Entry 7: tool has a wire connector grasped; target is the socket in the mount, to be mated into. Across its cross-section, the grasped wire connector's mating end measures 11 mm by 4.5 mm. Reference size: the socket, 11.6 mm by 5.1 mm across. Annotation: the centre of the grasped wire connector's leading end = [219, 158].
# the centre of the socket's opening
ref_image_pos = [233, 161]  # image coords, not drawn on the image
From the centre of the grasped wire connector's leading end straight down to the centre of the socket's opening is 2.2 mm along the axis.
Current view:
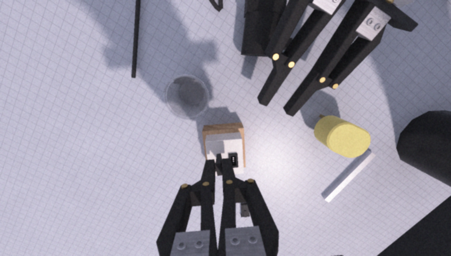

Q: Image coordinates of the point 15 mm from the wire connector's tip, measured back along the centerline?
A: [219, 166]
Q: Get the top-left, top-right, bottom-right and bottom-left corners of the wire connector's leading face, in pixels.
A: [216, 153], [220, 153], [222, 162], [218, 163]
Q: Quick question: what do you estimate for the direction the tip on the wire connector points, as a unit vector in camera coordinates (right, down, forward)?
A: [0.01, -0.34, 0.94]
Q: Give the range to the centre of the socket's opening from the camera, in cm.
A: 19.0 cm
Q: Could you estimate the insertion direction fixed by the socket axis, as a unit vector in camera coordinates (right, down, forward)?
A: [-0.03, -0.32, 0.95]
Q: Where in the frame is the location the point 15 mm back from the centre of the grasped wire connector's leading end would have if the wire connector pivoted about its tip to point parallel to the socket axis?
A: [219, 166]
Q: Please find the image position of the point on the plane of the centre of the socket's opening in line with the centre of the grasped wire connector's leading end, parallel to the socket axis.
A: [219, 157]
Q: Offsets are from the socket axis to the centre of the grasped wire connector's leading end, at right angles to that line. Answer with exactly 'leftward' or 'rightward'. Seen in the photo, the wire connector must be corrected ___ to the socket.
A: rightward
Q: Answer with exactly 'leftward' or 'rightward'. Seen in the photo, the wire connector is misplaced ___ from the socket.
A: leftward
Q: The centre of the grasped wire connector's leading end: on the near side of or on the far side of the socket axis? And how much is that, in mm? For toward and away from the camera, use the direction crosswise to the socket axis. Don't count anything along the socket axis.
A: near side, 5.4 mm
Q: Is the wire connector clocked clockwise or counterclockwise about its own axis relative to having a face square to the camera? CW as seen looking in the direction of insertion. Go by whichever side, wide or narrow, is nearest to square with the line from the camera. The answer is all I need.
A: counterclockwise
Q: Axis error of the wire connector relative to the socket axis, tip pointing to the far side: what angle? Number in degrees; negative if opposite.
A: -1.1
